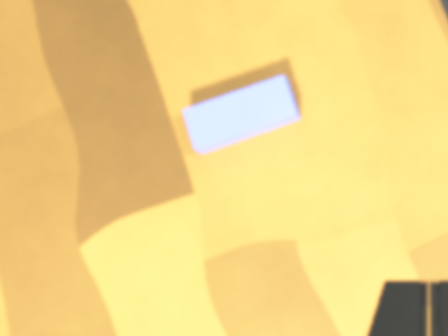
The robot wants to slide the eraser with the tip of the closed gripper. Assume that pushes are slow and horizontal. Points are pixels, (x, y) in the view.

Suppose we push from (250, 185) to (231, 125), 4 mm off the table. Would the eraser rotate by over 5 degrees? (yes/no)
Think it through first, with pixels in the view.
In the view, it goes mostly up.
The center of mass is at (242, 114).
The push's line passes left of the center of mass.
Pushing up, left of the center of mass, turns it clockwise.
Answer: yes
